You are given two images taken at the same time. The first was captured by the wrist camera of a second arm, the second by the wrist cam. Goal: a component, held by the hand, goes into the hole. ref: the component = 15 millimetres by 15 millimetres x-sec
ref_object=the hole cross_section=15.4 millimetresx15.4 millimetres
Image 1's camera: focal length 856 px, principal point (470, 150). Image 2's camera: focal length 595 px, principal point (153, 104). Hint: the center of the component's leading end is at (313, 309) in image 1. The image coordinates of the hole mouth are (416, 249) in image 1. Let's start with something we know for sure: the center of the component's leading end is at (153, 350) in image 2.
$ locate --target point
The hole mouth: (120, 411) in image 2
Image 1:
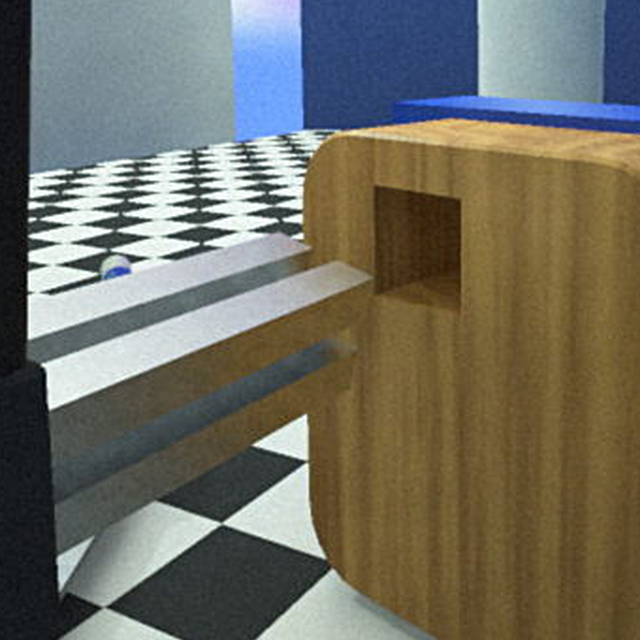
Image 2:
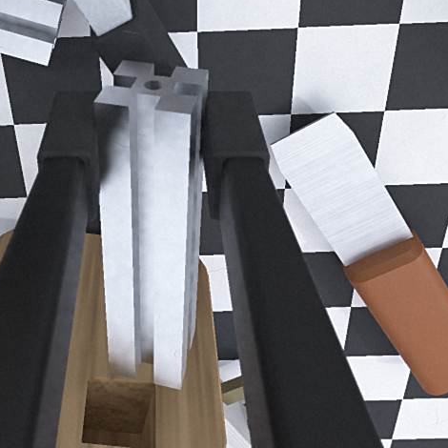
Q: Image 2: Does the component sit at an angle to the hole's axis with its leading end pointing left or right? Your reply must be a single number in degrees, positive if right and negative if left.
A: 9
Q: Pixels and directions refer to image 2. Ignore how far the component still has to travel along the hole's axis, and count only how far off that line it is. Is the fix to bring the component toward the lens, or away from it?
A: Toward the lens, 7 mm.
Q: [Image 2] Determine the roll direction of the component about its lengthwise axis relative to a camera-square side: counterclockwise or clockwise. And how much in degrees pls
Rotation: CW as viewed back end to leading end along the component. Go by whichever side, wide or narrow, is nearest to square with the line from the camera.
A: 15° clockwise
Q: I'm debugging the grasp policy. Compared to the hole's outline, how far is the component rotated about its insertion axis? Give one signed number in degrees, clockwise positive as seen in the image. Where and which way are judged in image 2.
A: 15°
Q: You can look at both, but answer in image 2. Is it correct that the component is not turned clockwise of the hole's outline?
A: No
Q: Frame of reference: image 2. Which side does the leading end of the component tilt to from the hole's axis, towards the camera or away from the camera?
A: Away
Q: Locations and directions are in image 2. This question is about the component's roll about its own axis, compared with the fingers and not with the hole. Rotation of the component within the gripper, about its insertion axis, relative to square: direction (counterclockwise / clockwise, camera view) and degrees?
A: clockwise, 15°
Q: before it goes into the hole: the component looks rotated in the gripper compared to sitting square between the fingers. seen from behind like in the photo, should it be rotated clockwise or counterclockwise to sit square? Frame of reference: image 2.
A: counterclockwise
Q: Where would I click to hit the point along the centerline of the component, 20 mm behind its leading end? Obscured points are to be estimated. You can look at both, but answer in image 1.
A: (188, 361)
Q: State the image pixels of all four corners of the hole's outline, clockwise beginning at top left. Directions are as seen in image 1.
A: (373, 184), (461, 198), (461, 318), (374, 295)
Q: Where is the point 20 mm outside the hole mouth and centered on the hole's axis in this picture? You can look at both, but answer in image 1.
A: (295, 283)
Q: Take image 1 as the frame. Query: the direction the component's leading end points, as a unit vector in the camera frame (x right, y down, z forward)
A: [0.49, -0.11, 0.87]
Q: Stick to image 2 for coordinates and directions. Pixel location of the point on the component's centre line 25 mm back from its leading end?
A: (153, 265)
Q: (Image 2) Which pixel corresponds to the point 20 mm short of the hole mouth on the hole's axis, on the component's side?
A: (134, 350)
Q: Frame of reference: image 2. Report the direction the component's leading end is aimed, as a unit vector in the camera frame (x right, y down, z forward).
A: [0.00, 0.87, 0.50]
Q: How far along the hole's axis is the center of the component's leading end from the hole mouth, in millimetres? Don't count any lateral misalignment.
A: 13 mm
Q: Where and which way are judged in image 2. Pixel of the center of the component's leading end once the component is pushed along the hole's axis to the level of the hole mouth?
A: (144, 388)
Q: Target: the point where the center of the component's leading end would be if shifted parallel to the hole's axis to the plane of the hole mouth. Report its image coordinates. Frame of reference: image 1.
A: (388, 285)
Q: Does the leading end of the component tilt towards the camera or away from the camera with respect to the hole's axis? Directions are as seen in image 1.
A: Away
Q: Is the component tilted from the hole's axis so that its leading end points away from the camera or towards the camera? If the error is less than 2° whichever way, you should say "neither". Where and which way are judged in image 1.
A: Away
